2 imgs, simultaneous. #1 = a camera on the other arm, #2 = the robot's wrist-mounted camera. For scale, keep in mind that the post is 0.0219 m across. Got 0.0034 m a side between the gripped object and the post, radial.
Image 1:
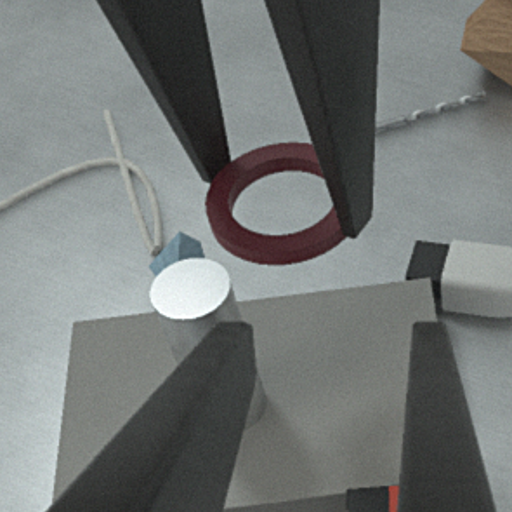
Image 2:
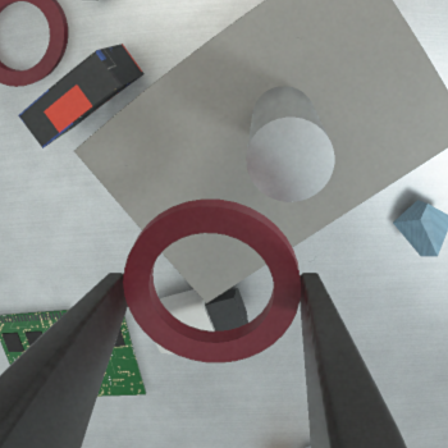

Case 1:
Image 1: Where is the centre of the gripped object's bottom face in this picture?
[285, 208]
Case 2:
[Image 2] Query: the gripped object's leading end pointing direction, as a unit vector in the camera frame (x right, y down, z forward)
[0.00, -0.48, 0.88]
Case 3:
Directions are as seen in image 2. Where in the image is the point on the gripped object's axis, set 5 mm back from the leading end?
[210, 290]
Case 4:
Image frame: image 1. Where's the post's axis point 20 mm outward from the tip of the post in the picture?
[172, 237]
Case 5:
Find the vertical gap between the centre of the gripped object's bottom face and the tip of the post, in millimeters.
17 mm
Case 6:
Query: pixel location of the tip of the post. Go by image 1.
[190, 287]
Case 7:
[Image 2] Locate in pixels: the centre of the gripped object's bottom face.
[212, 280]
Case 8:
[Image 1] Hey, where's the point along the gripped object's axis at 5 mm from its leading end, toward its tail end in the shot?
[282, 195]
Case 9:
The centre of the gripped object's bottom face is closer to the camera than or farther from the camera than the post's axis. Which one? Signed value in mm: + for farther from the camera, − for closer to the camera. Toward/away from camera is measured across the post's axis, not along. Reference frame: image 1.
3
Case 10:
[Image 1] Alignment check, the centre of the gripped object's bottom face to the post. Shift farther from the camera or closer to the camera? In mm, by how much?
Closer, 3 mm
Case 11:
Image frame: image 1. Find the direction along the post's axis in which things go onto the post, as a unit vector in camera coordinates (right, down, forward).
[0.04, 0.61, 0.79]
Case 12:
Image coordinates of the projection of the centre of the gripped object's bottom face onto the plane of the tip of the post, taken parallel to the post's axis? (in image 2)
[218, 250]
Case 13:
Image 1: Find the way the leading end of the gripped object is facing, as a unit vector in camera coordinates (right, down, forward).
[0.04, 0.61, 0.79]
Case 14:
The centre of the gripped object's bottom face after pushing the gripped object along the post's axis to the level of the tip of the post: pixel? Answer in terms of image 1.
[295, 250]
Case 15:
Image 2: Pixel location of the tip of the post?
[290, 160]
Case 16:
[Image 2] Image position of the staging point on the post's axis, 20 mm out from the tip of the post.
[294, 185]
